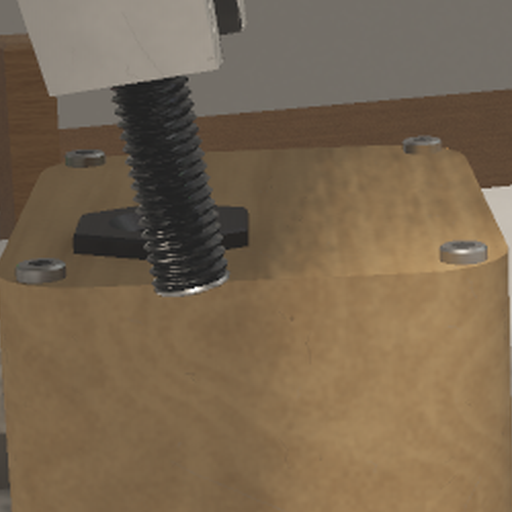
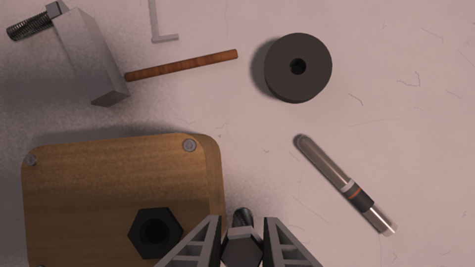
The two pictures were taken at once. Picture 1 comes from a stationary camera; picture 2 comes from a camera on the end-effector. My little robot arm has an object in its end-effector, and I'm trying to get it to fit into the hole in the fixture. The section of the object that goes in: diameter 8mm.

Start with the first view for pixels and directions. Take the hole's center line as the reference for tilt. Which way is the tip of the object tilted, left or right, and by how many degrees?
Right, 9 degrees
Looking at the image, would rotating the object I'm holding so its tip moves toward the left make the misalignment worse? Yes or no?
No
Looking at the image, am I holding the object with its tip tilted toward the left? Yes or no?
No
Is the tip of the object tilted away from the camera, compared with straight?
Yes
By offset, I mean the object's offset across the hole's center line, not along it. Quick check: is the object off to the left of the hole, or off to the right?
It's off to the right.
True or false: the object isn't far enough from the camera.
True
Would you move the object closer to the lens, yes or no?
No
